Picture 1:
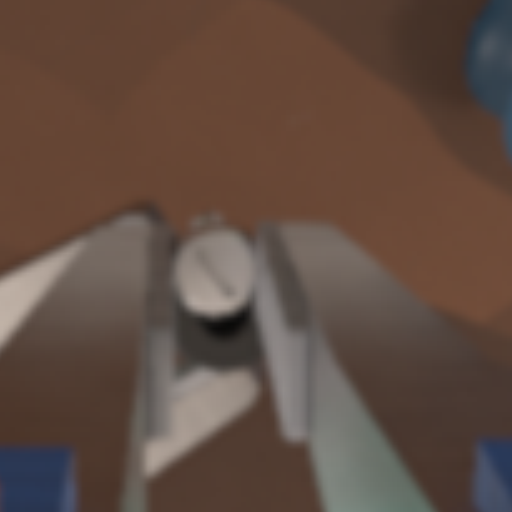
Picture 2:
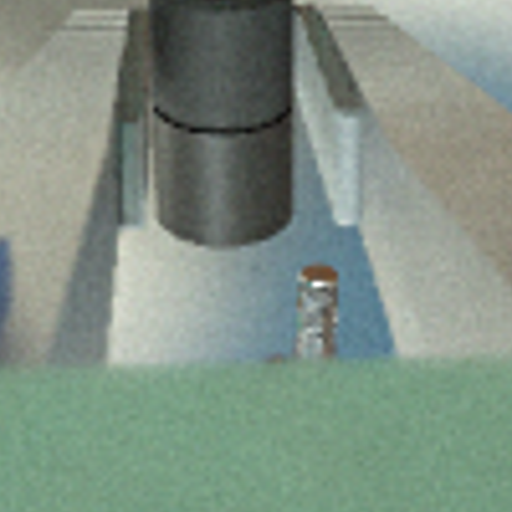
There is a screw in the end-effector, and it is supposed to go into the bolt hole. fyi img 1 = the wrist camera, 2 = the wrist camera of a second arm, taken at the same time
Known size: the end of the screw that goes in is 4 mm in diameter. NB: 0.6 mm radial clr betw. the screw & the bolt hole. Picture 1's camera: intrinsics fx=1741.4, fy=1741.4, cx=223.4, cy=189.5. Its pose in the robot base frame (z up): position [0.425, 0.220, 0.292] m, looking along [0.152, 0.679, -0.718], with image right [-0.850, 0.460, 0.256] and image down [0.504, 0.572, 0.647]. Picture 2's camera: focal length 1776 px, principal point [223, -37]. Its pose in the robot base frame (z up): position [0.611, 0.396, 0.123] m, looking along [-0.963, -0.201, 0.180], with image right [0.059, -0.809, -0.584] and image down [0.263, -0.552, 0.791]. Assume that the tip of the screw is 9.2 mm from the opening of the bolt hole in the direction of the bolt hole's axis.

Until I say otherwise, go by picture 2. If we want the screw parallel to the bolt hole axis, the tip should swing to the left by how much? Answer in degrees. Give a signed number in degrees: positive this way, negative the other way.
+2.2

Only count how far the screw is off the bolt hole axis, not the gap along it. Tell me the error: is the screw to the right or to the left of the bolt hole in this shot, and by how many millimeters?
To the right, 8.9 millimeters

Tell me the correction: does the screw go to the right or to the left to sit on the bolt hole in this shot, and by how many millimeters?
To the left, 8.9 millimeters

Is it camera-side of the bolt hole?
No.
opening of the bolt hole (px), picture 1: [224, 313]
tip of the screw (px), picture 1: [209, 232]
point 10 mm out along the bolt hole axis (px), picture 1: [227, 332]
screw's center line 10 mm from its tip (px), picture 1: [212, 252]
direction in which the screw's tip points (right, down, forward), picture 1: [-0.03, -0.16, 0.99]
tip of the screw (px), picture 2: [319, 273]
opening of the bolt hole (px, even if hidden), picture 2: [224, 213]
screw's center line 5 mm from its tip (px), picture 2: [316, 318]
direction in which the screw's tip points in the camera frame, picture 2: [0.03, -0.94, -0.35]
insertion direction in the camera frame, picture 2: [-0.01, -0.92, -0.38]
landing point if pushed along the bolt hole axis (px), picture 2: [320, 190]
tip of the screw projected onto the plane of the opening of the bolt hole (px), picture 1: [207, 220]

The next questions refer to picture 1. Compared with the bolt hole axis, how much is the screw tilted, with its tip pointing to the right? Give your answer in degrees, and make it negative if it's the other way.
+0.1

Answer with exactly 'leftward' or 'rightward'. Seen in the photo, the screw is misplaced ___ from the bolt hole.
leftward

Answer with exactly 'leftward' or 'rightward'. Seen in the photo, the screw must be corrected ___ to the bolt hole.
rightward
